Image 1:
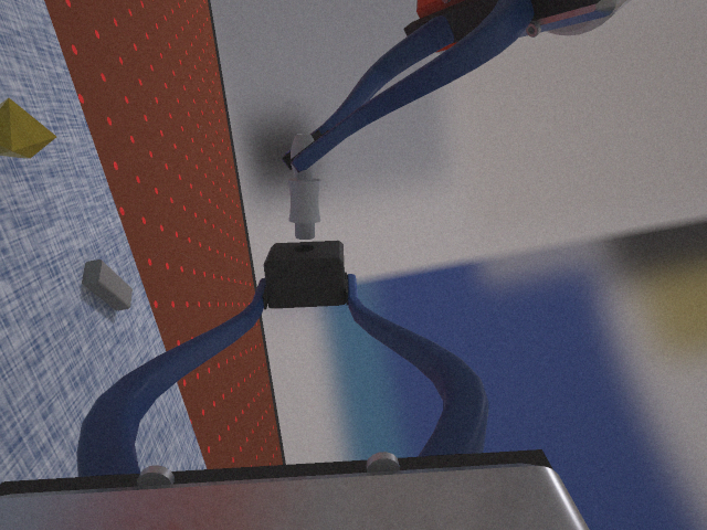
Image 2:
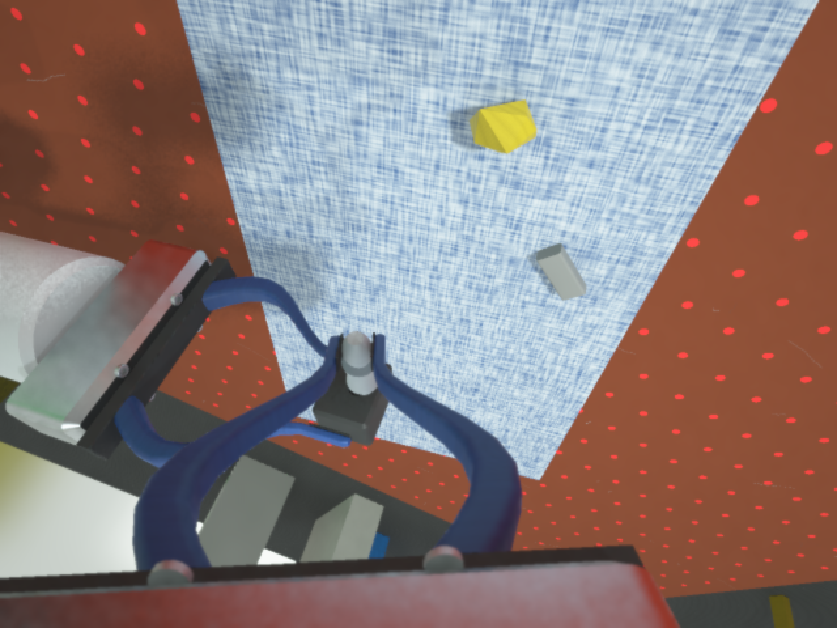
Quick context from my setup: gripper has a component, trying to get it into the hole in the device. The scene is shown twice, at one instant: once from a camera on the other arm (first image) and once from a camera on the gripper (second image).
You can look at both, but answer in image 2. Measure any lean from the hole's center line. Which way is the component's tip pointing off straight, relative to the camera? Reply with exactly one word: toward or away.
away
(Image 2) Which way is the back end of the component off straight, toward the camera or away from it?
Toward the camera, by 5°.
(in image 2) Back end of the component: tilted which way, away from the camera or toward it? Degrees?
Toward the camera, 5°
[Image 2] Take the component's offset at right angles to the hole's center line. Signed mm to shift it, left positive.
2.0 mm
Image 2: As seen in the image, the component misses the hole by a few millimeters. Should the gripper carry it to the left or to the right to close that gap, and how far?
To the left, 2.0 mm
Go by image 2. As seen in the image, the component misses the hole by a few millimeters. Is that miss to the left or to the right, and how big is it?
To the right, 2.0 mm
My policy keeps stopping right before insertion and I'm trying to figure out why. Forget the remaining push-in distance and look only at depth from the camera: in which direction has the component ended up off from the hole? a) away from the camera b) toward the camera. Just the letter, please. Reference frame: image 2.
b
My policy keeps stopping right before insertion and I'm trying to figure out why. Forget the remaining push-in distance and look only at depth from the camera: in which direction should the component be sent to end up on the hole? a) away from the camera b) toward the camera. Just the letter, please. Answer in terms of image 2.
a
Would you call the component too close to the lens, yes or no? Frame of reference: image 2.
Yes
